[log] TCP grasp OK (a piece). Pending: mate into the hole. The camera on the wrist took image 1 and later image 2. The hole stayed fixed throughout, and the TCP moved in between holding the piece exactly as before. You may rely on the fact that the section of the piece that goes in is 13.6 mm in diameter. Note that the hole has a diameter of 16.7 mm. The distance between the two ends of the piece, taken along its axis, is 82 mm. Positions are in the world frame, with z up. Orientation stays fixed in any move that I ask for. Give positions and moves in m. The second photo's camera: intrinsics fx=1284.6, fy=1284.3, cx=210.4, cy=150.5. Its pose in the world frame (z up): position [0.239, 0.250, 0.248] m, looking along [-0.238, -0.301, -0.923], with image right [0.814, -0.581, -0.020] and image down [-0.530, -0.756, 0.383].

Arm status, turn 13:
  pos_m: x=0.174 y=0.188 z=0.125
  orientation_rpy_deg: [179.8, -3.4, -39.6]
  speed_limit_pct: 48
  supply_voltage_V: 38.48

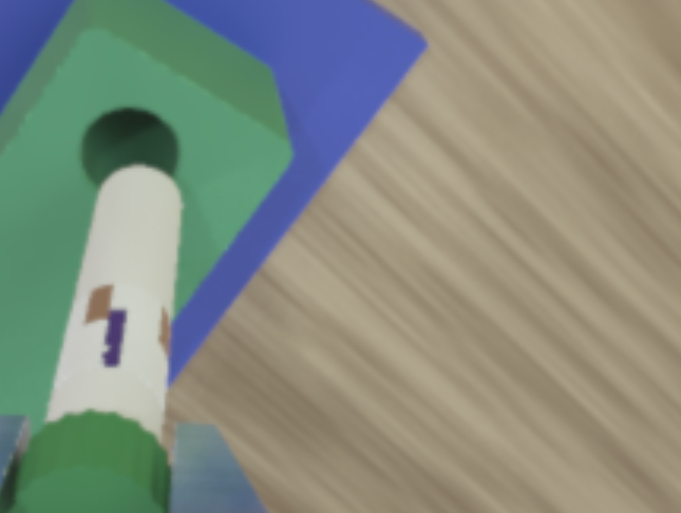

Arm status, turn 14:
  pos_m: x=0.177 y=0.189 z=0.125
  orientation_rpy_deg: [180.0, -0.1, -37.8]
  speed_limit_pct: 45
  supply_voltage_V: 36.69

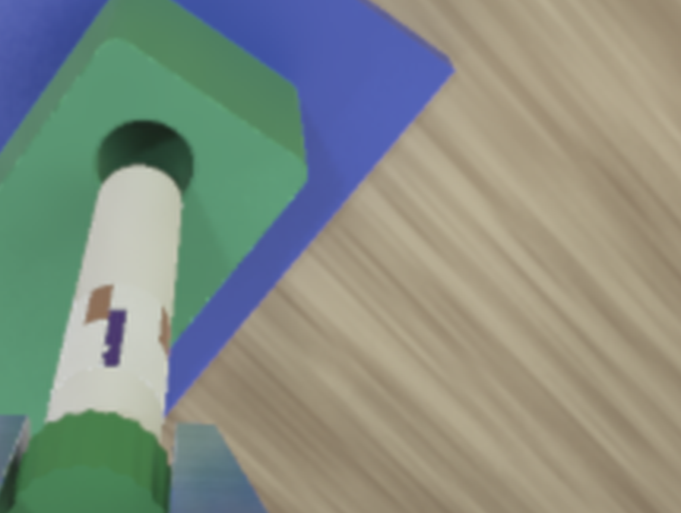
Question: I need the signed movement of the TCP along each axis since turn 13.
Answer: x=0.003 y=0.001 z=0.000
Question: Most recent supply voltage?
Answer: 36.69 V
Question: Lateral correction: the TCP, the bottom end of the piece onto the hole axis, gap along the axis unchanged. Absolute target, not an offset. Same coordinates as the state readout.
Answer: x=0.178 y=0.190 z=0.125
